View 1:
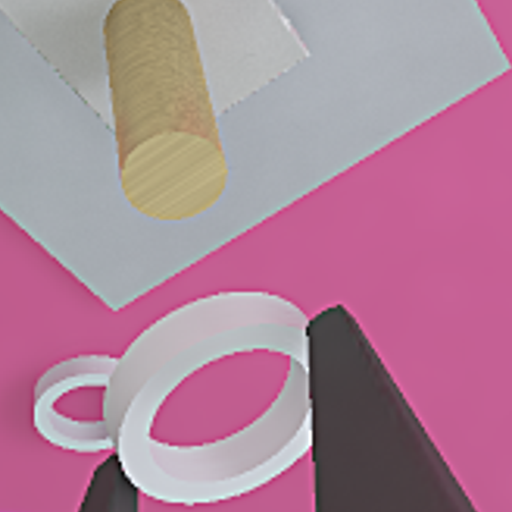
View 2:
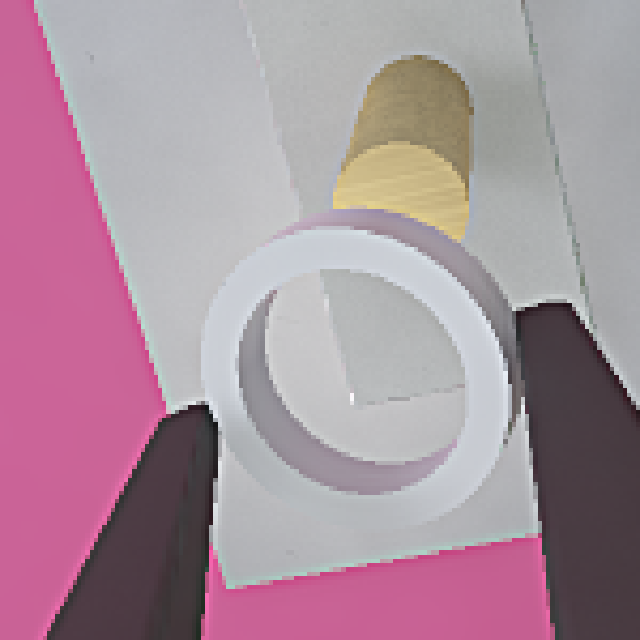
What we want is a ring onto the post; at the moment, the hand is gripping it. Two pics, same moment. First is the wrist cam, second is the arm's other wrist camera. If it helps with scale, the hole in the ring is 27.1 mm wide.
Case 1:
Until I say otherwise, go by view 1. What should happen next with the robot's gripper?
Tilt the ring's back end 14° to the left, pivoting on its leading end. Then push it straight on.
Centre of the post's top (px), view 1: (174, 177)
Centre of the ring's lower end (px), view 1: (212, 383)
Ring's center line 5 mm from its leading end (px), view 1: (224, 404)
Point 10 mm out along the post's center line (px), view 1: (180, 209)
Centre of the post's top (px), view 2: (400, 209)
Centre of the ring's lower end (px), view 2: (373, 356)
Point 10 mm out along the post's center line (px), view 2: (396, 231)
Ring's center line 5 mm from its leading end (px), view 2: (359, 373)
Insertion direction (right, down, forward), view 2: [0.07, -0.36, 0.93]
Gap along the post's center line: 5.45 cm
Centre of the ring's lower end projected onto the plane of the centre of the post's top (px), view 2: (399, 206)
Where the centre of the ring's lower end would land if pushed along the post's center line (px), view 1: (175, 179)
